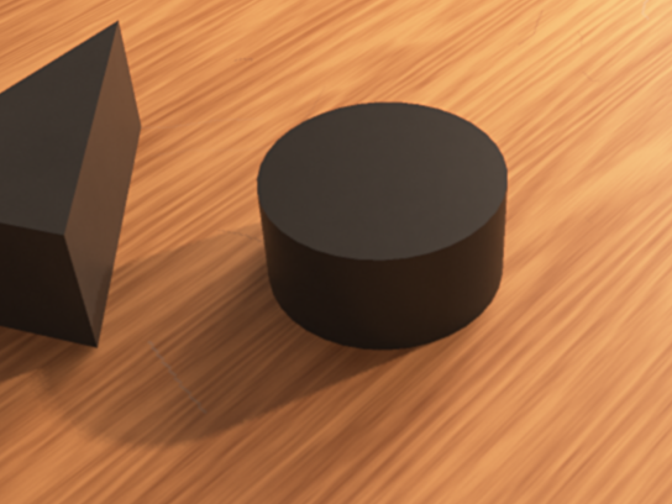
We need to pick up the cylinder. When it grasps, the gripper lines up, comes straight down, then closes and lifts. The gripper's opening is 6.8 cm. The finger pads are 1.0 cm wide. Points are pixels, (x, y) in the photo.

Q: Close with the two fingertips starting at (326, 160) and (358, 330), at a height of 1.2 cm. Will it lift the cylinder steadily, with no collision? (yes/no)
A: yes
